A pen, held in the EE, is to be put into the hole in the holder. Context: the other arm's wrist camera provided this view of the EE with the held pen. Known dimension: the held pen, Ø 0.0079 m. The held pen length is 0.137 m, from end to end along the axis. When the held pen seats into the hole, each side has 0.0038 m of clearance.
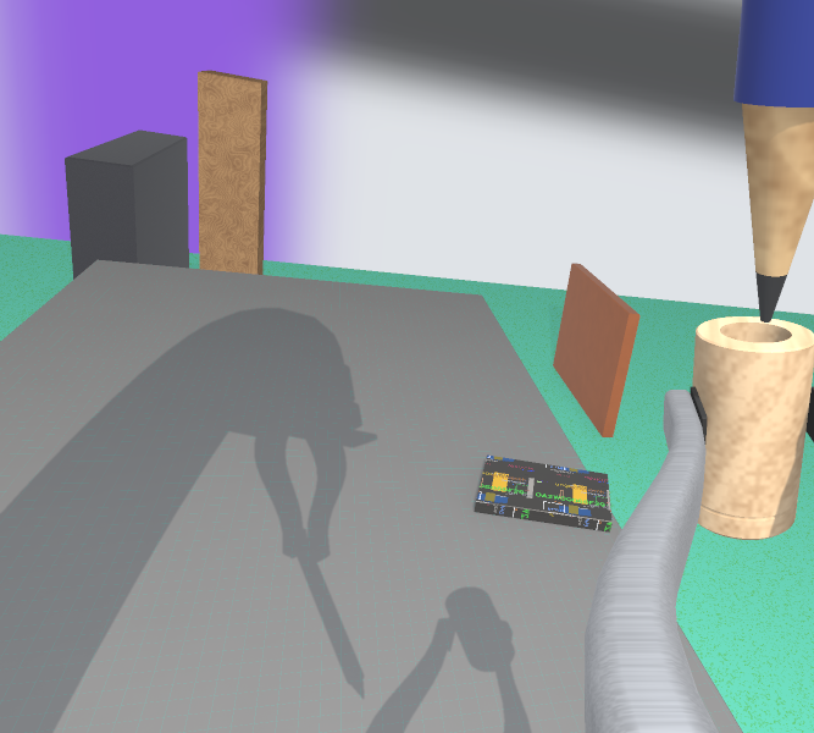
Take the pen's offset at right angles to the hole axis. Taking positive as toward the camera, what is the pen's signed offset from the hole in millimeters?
+98.1 mm

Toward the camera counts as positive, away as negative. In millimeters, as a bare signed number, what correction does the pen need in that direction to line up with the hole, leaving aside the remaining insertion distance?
-98.1

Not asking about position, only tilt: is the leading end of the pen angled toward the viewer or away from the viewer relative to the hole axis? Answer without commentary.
away

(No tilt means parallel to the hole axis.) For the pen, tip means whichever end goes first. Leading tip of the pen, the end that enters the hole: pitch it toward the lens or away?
Toward the lens

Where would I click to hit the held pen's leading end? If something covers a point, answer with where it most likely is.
(765, 320)

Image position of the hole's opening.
(755, 332)

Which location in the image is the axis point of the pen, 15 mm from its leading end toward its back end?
(791, 115)

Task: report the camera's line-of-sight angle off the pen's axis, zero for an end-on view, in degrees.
68°

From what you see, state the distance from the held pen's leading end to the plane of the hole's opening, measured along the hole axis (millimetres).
30.0 mm

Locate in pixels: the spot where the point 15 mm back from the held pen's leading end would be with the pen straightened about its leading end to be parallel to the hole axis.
(785, 114)
